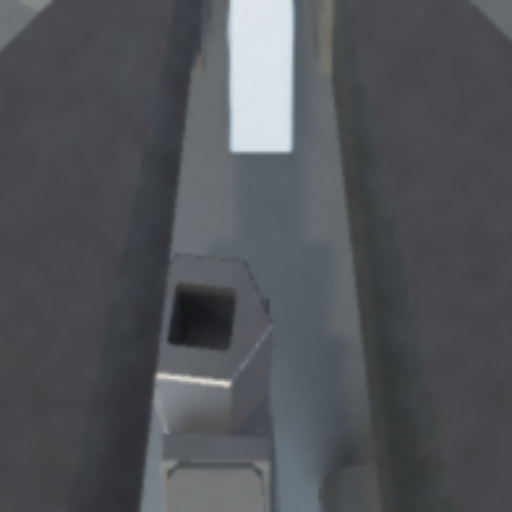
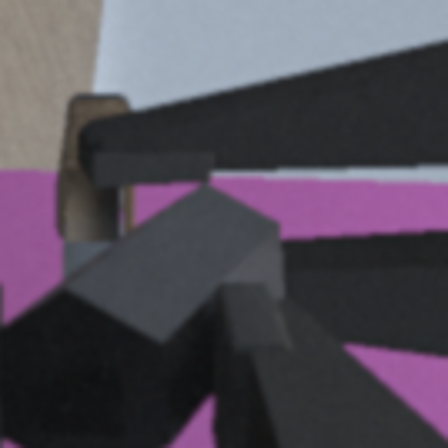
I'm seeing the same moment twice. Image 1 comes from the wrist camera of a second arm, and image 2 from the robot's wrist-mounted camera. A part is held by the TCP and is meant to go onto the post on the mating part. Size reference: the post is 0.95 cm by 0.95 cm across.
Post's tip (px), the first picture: [261, 131]
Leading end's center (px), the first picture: [202, 316]
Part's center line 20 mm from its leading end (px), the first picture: [205, 357]
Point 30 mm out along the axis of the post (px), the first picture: [261, 263]
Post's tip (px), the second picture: [92, 271]
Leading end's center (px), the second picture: [211, 262]
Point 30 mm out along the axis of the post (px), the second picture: [89, 341]
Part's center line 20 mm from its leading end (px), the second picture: [165, 306]
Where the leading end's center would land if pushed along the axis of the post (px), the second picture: [200, 215]
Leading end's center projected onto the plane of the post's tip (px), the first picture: [197, 205]
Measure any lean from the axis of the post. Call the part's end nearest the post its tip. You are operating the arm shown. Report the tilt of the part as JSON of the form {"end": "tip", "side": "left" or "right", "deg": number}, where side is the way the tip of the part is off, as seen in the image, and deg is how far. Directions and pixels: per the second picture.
{"end": "tip", "side": "right", "deg": 20}
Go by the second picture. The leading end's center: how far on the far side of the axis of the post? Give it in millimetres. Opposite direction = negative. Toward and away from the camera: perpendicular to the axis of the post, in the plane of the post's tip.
-7.6
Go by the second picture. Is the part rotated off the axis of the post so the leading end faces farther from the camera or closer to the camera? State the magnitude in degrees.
3° farther
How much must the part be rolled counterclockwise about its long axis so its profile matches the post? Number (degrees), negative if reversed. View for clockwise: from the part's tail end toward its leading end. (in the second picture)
-6
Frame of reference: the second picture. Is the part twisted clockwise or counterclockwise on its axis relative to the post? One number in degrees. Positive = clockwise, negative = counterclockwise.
-6
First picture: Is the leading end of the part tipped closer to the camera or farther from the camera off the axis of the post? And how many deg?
20° closer
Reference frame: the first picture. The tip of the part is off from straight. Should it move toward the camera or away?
away
